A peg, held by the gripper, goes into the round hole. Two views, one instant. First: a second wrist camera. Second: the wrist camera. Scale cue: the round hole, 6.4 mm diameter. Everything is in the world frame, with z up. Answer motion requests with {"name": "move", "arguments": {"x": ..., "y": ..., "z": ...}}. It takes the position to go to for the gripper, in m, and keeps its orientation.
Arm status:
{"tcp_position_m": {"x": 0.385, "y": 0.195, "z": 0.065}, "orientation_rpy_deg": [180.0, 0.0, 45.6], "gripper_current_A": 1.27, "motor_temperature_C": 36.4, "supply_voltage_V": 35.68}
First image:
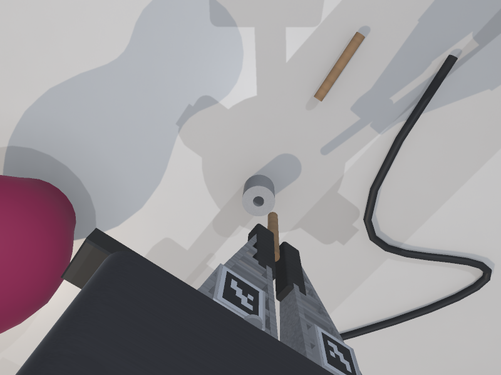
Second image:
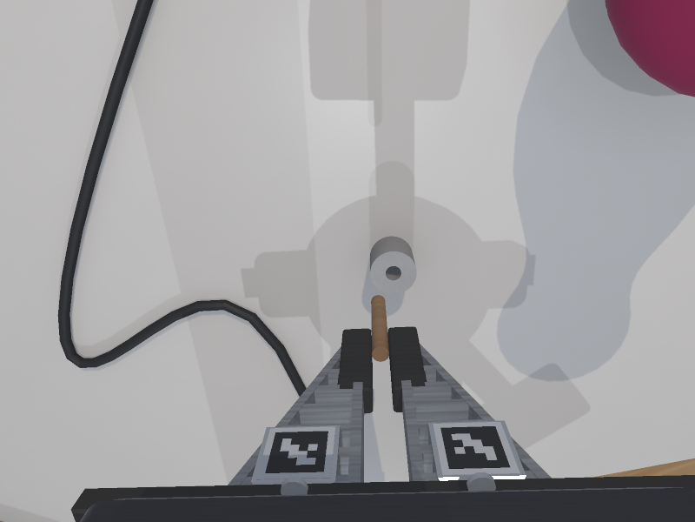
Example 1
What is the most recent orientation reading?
[180.0, 0.0, 45.6]

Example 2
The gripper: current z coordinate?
0.065

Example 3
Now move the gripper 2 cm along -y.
{"name": "move", "arguments": {"x": 0.385, "y": 0.175, "z": 0.065}}
